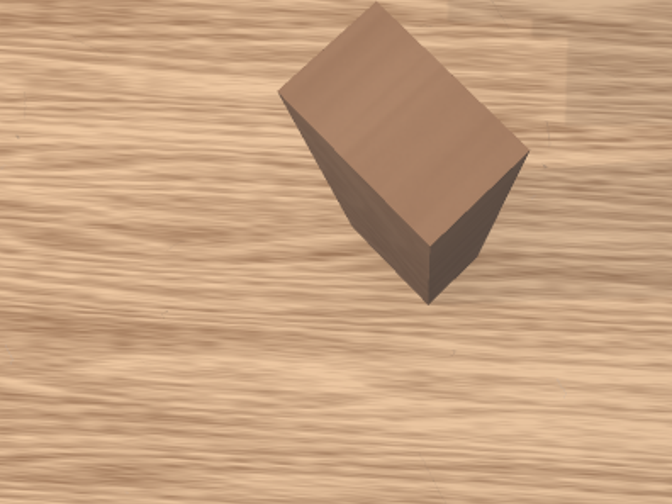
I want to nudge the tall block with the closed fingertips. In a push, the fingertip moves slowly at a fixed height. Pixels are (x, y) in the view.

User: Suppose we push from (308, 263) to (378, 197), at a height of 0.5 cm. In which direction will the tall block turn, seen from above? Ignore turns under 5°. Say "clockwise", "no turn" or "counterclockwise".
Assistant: clockwise
